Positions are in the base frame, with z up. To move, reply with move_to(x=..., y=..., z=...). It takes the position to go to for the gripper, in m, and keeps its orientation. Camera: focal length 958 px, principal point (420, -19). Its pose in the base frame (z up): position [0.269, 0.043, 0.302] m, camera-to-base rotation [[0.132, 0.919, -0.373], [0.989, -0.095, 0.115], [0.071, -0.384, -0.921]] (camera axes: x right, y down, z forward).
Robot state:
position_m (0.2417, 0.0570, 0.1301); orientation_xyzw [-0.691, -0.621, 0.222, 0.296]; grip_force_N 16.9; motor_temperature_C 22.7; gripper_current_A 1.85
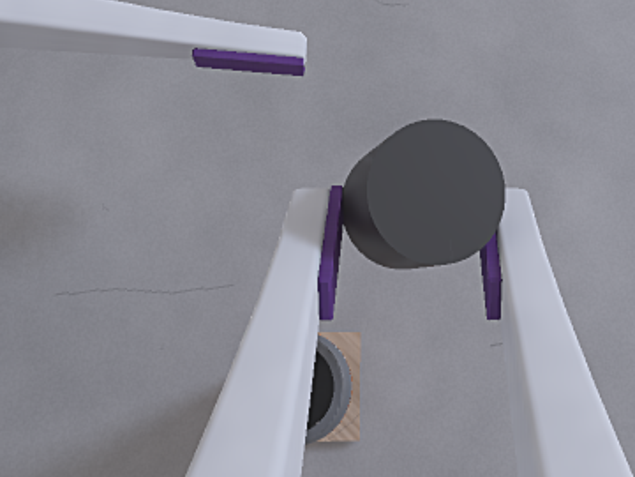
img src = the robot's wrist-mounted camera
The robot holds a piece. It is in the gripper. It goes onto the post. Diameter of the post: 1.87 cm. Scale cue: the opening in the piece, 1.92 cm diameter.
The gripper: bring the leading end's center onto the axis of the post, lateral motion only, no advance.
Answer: move_to(x=0.2694, y=0.0342, z=0.1301)

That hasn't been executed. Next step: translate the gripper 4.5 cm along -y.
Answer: move_to(x=0.2417, y=0.0120, z=0.1301)
